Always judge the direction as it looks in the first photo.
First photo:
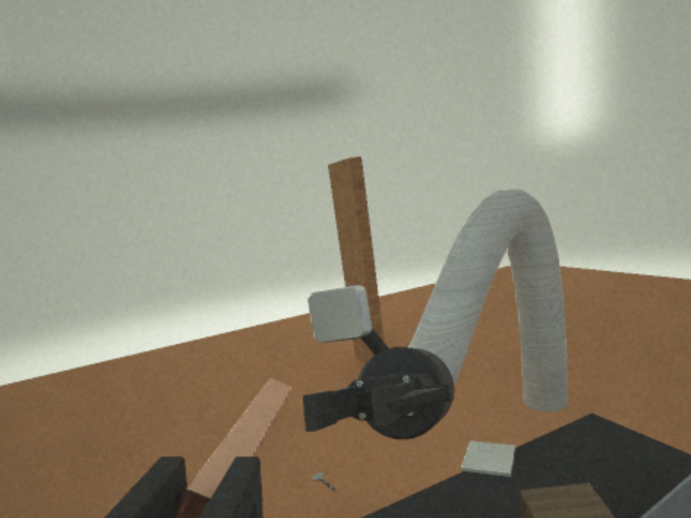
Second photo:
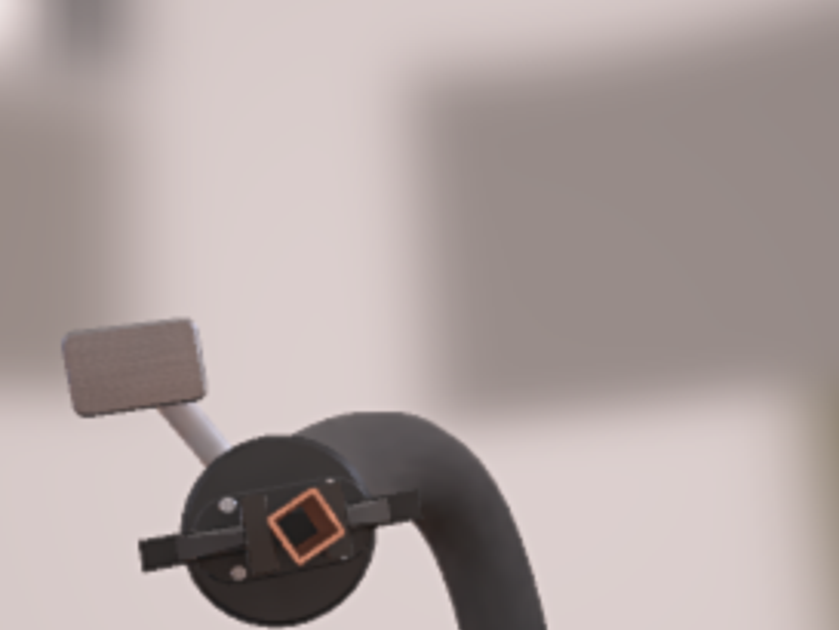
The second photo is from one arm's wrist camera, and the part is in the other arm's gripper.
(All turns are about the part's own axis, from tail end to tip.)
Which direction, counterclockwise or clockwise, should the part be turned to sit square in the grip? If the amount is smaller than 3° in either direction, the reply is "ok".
Counterclockwise
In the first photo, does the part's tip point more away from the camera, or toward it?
Away
